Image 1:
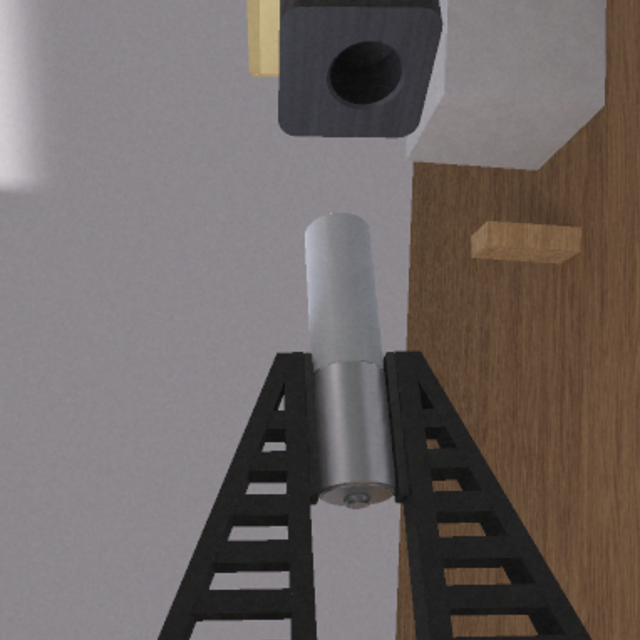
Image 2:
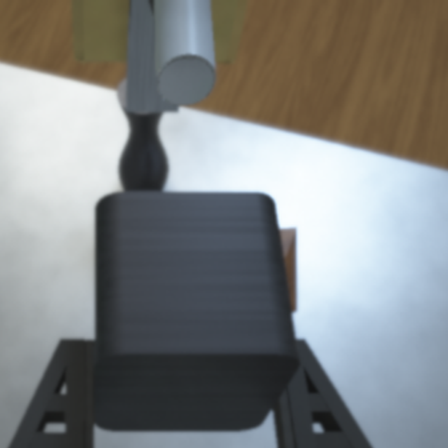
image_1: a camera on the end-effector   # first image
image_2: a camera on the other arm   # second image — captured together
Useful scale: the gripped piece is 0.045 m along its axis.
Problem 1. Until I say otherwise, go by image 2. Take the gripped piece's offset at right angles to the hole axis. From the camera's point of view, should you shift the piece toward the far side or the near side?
The far side
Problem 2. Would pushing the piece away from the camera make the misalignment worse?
No
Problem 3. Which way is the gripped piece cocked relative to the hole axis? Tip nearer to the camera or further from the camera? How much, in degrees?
2° nearer
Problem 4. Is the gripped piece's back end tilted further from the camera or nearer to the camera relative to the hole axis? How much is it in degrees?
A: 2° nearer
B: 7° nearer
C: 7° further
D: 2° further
D
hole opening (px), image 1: [366, 76]
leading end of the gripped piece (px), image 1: [337, 232]
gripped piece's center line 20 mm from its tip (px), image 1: [345, 340]
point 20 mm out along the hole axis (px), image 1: [371, 158]
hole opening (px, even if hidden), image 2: [173, 257]
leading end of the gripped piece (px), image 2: [185, 82]
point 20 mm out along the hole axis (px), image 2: [167, 163]
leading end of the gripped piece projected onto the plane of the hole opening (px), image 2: [198, 234]
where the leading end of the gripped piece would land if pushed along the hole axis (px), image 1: [331, 91]
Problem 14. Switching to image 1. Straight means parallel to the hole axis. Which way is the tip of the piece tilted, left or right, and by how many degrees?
Left, 2 degrees
